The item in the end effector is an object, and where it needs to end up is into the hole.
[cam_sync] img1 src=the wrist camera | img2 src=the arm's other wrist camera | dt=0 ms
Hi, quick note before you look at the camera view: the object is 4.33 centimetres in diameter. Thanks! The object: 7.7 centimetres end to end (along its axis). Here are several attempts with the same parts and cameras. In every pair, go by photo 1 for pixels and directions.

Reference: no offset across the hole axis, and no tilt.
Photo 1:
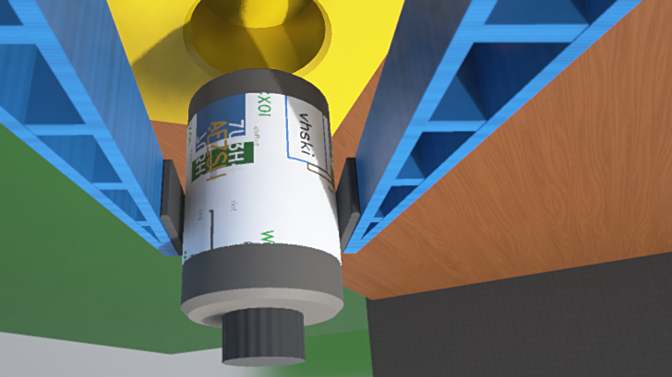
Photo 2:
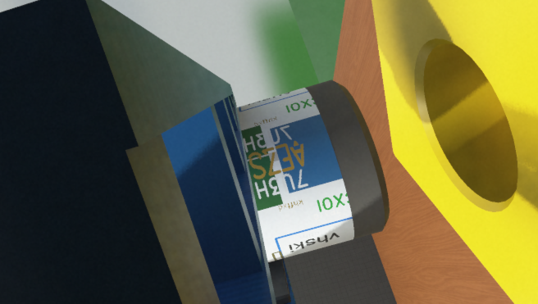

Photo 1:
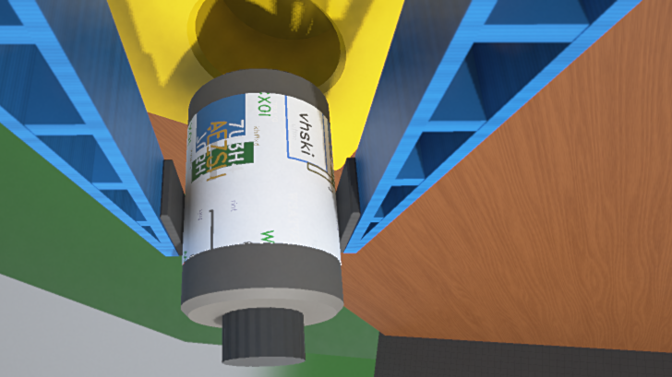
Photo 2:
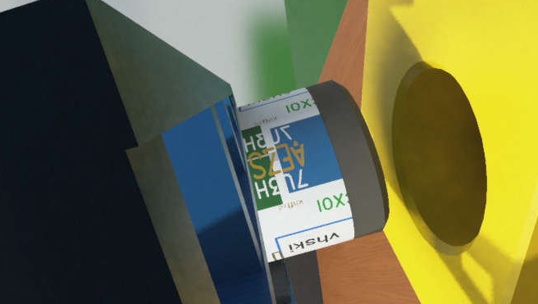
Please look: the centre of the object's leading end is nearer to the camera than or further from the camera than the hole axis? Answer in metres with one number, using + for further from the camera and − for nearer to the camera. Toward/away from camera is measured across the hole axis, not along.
0.009
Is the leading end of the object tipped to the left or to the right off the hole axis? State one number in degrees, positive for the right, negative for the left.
-12
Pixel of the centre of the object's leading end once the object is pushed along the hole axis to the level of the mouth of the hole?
(268, 73)
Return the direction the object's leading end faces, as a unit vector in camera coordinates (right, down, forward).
[-0.03, -0.94, 0.34]

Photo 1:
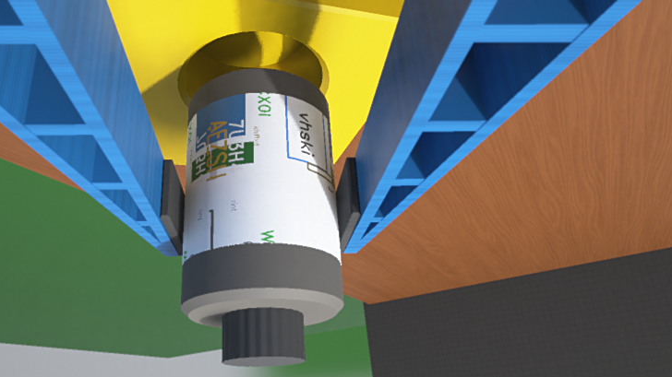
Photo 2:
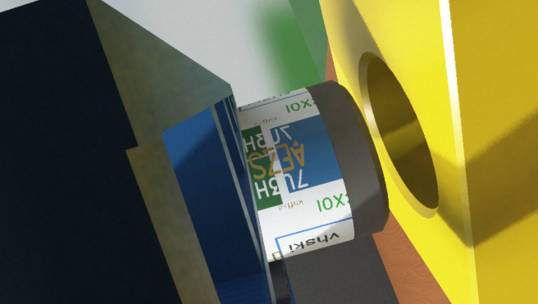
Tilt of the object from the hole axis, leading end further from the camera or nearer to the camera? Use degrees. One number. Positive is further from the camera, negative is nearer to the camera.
0
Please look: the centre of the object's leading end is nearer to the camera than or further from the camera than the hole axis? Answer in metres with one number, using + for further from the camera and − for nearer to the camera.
-0.003
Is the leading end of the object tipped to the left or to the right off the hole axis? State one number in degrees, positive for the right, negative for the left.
2
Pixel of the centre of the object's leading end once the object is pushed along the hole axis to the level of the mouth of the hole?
(257, 82)
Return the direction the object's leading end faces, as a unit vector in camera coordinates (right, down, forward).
[-0.03, -0.94, 0.34]

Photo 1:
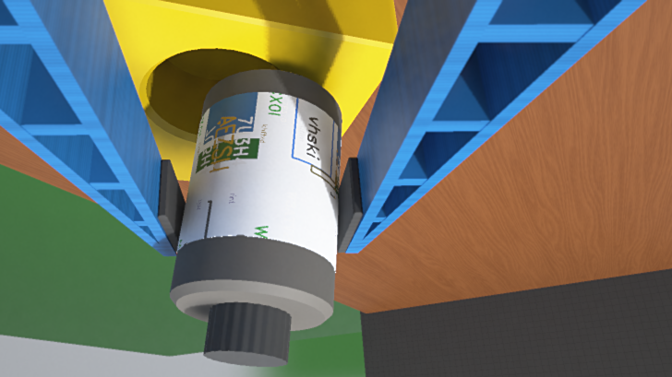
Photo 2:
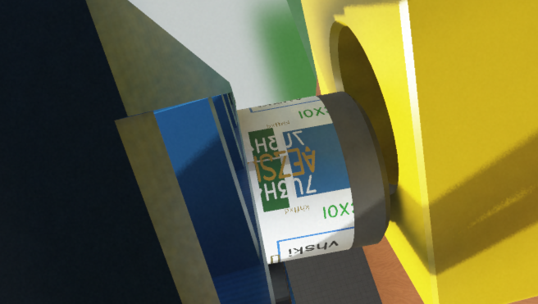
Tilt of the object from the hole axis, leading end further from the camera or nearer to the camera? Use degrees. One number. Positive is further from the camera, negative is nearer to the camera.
2
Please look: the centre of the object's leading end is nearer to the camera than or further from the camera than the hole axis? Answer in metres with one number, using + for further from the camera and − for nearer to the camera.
0.000
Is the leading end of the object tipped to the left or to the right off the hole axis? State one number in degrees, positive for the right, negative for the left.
7
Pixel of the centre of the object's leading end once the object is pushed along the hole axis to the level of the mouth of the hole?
(273, 105)
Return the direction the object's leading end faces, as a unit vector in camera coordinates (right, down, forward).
[0.09, -0.92, 0.38]

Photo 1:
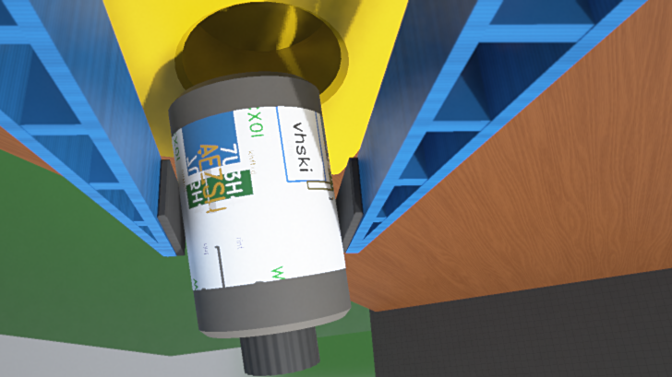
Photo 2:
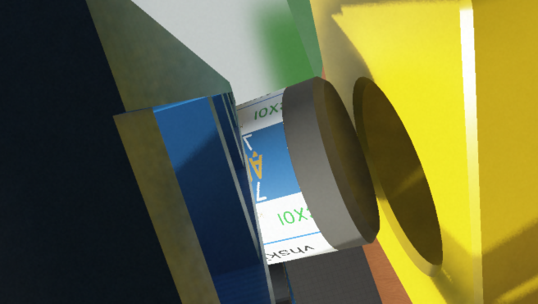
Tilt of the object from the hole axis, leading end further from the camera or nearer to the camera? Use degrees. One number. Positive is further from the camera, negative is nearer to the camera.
-18
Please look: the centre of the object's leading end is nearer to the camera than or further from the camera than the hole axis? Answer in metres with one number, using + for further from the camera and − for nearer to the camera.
0.004
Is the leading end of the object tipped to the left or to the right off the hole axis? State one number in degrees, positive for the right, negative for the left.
-7
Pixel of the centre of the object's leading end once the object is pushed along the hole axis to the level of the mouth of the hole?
(243, 81)
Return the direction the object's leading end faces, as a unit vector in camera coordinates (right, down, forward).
[-0.14, -0.99, 0.03]
